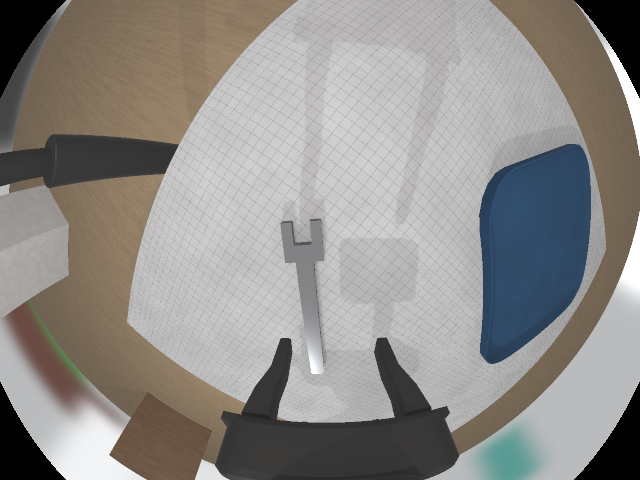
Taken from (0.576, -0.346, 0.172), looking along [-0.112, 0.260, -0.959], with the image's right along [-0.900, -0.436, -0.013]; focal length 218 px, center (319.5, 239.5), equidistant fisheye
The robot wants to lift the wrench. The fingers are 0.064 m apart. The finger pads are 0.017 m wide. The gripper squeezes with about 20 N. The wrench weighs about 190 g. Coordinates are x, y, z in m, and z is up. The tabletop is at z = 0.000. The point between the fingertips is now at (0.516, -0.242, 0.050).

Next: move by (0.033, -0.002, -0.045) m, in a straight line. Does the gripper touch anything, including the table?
No.
